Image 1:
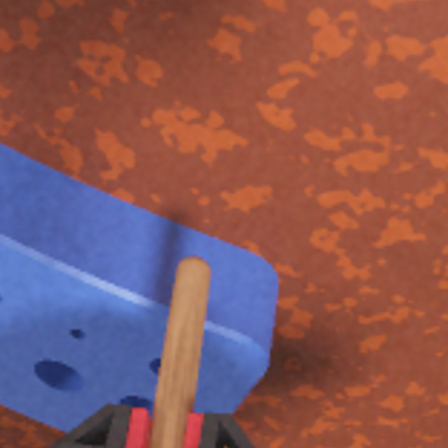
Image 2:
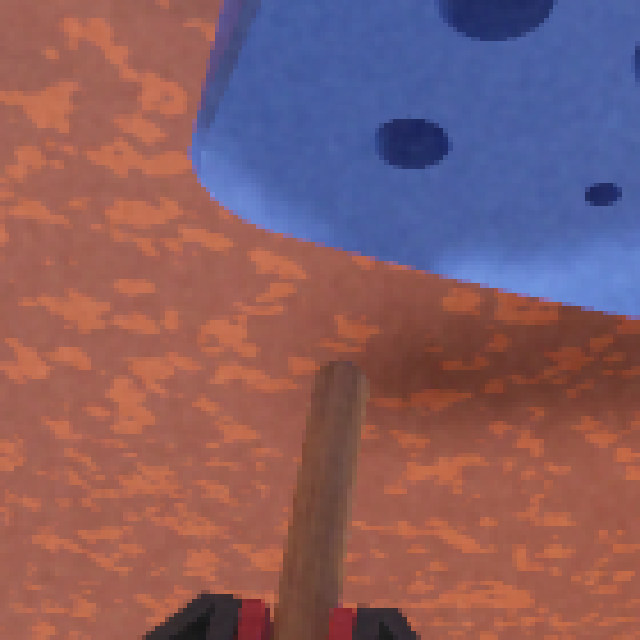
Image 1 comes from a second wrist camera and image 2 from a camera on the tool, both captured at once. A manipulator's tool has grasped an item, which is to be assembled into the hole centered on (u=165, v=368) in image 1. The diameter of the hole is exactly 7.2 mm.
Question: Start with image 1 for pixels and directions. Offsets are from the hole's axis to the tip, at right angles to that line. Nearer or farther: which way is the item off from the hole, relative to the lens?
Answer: Nearer

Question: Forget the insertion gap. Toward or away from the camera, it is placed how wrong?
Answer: Too much toward the camera

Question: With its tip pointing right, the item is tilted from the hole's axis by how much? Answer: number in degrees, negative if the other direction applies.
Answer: -4.3

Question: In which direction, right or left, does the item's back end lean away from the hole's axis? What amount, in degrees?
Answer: 4.3° right

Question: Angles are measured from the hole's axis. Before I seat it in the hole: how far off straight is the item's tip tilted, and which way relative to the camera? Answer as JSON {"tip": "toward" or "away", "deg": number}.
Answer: {"tip": "toward", "deg": 5.1}
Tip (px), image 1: x=195, y=259
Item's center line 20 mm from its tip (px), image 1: x=182, y=350
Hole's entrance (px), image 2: x=411, y=144
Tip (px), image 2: x=343, y=366
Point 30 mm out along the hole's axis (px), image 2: x=401, y=423
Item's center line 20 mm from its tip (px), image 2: x=322, y=510
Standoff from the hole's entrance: 1.1 mm
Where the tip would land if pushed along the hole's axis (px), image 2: x=344, y=358
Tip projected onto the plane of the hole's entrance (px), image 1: x=196, y=255

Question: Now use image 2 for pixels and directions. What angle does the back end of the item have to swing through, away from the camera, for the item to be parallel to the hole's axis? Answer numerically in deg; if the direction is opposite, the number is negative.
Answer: 5.6

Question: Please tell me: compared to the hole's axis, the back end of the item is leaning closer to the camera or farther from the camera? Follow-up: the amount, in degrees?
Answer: 5.6° closer

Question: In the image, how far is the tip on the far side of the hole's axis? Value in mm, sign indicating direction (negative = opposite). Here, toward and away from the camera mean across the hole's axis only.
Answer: 38.3

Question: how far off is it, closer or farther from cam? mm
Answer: farther, 38.3 mm
